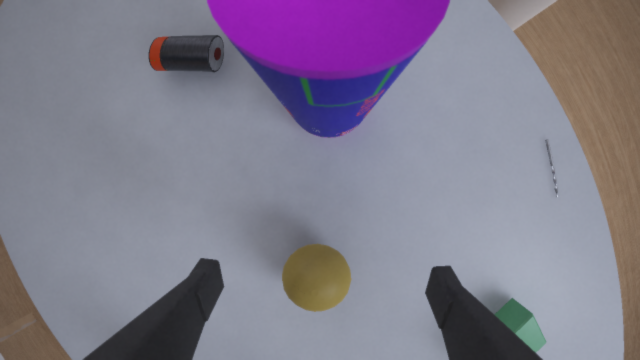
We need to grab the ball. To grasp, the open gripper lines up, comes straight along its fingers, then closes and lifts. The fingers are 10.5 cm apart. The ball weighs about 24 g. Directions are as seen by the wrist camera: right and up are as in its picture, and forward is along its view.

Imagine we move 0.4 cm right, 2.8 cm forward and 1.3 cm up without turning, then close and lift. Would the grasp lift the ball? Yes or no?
No
